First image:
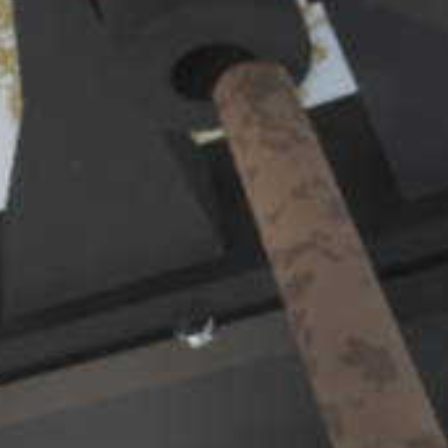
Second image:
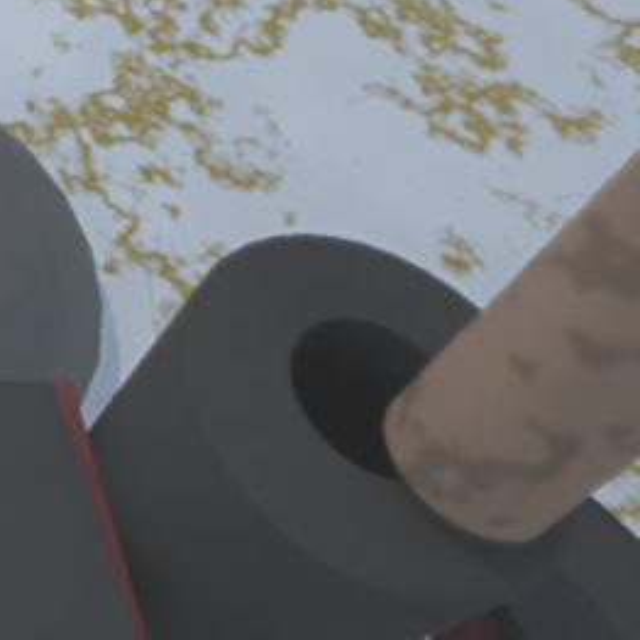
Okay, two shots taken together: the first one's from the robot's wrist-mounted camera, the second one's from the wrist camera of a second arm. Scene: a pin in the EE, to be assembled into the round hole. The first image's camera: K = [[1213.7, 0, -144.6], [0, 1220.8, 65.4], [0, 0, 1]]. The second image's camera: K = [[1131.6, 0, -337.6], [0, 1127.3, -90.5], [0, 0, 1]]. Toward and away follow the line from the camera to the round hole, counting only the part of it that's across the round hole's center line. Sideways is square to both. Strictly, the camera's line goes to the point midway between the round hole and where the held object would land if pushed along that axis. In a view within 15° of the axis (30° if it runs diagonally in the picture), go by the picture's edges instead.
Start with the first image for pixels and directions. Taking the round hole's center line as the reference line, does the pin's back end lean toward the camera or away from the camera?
toward

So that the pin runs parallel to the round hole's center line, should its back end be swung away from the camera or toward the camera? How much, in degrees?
away, 8°

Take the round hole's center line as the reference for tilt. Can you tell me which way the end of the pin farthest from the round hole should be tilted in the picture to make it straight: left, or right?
Left

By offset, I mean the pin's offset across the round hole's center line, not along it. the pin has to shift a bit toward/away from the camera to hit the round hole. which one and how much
toward, 3 mm
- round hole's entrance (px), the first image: [213, 73]
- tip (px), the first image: [252, 89]
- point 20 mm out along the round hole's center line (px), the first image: [261, 256]
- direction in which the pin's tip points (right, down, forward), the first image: [0.00, -0.63, 0.78]
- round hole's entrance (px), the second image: [376, 396]
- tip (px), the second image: [466, 462]
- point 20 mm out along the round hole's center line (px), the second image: [624, 190]
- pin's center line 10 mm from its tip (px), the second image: [592, 350]
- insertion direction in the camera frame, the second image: [0.00, 0.69, 0.72]
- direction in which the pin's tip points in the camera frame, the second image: [-0.08, 0.77, 0.63]
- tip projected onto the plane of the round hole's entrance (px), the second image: [459, 467]
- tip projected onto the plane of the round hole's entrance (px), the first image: [250, 84]

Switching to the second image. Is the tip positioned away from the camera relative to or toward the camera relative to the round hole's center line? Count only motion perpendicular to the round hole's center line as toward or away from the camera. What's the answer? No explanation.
away

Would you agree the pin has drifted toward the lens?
No
